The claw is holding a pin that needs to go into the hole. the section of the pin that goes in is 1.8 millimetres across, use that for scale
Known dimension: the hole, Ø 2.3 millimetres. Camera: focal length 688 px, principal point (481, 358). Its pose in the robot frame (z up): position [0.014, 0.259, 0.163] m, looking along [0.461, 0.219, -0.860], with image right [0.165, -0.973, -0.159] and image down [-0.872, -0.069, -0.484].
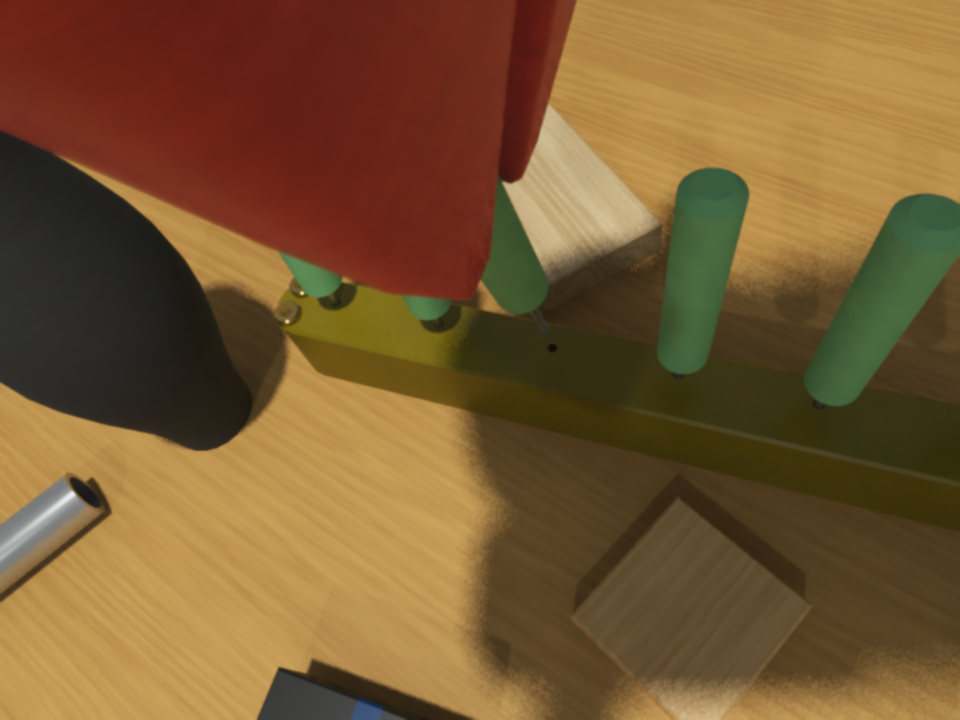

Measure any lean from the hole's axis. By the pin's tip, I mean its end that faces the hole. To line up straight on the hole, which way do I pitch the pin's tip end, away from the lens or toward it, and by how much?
Toward the lens, 13°
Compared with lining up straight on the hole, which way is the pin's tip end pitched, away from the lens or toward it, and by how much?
Away from the lens, 13°
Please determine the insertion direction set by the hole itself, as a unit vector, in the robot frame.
[0.00, 0.00, -1.00]
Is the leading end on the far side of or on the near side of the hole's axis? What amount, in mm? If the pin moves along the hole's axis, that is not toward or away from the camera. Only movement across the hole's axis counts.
0 mm
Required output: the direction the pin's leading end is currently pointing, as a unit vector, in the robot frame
[0.25, -0.07, -0.97]
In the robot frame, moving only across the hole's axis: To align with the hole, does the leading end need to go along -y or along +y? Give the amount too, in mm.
1 mm -y
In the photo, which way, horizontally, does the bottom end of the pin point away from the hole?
Right
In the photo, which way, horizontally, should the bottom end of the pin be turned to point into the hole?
Left
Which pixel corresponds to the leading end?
(547, 332)
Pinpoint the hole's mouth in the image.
(552, 348)
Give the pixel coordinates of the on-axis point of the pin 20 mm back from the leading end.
(529, 302)
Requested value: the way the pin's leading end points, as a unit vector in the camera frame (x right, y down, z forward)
[0.26, 0.25, 0.93]
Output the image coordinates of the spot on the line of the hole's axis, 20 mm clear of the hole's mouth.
(545, 299)
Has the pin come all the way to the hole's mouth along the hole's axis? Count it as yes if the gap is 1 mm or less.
no
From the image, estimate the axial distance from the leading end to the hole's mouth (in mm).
7
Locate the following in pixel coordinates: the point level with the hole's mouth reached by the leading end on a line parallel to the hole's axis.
(549, 348)
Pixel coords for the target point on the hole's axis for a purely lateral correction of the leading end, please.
(550, 331)
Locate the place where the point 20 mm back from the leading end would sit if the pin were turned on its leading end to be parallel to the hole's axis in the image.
(539, 280)
